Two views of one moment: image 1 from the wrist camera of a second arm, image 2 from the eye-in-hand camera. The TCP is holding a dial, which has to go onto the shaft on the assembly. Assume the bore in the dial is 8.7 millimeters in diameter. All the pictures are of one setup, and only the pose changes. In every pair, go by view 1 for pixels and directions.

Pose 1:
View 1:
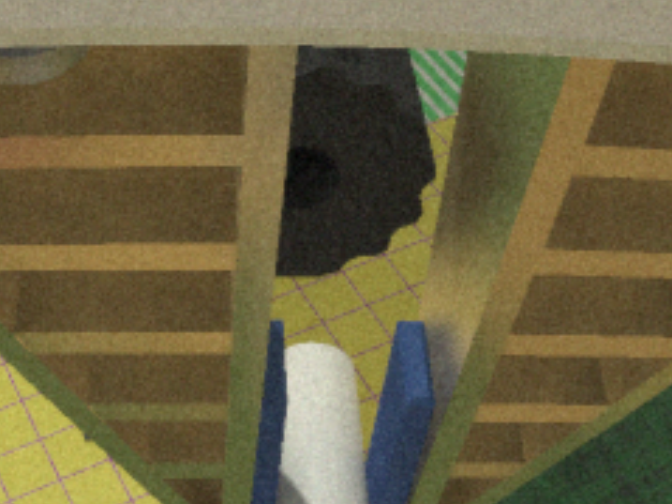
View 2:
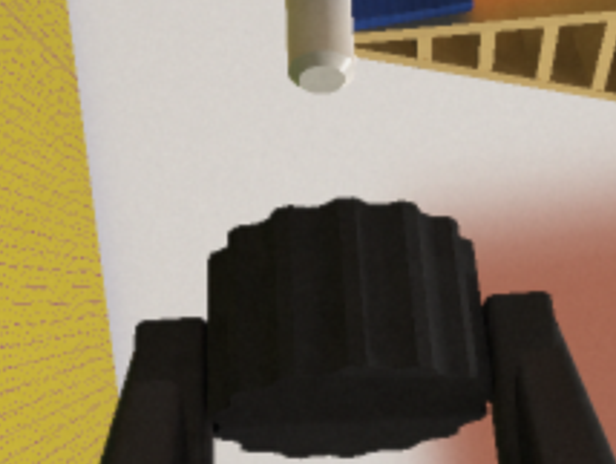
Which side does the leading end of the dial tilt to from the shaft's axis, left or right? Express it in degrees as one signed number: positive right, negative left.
0
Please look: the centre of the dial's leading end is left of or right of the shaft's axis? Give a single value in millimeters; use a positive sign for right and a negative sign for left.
0.8
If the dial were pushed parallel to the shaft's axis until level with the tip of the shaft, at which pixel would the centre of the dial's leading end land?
(316, 355)

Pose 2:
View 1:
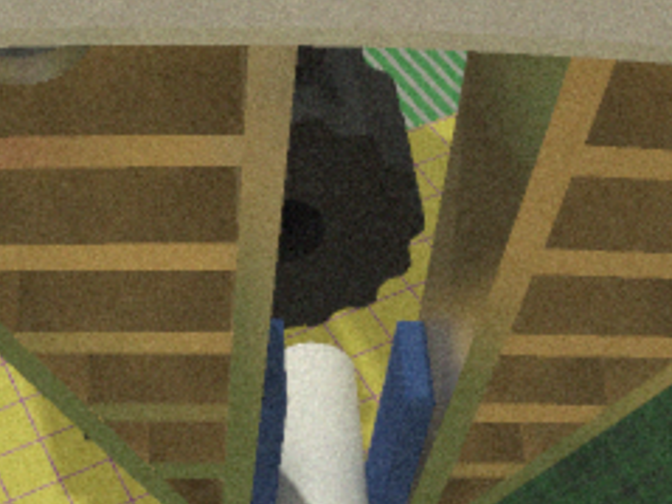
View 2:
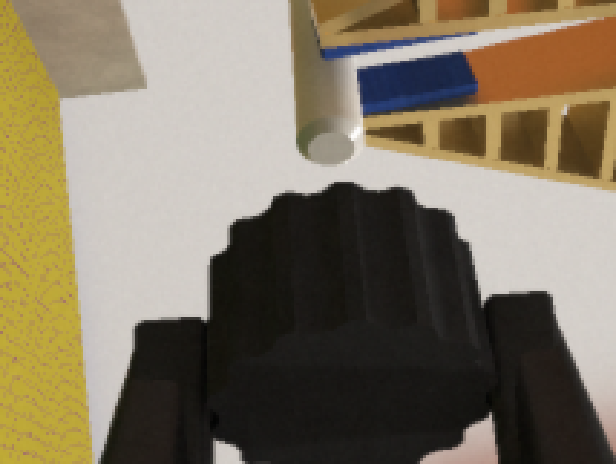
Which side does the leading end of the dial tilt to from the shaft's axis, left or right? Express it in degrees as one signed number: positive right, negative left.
0
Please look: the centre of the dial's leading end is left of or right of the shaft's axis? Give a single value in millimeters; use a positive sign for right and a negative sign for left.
-1.4
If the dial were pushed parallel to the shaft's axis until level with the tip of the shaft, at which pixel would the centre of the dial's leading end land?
(293, 364)

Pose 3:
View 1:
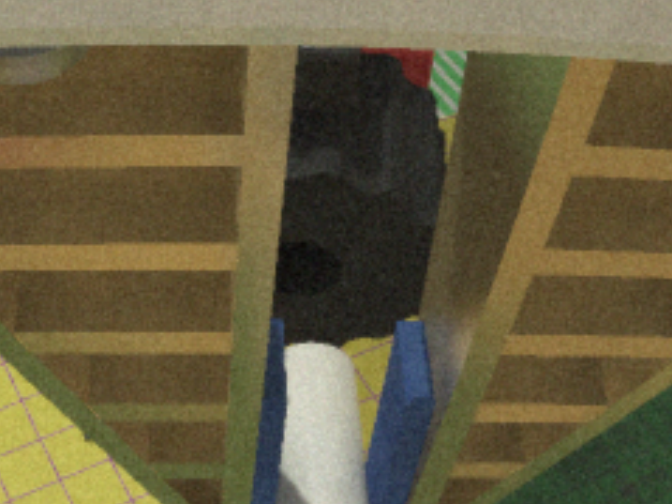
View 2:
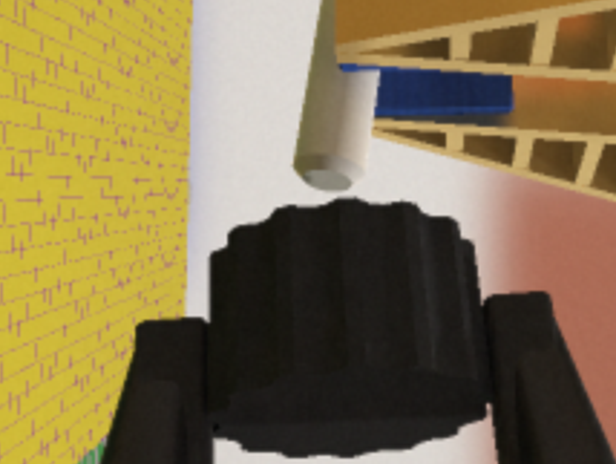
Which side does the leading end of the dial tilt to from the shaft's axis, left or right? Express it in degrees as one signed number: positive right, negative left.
-6
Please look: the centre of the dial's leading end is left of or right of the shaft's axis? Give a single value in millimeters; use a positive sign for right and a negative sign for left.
-0.3
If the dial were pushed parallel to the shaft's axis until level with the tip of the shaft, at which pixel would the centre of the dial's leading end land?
(303, 340)
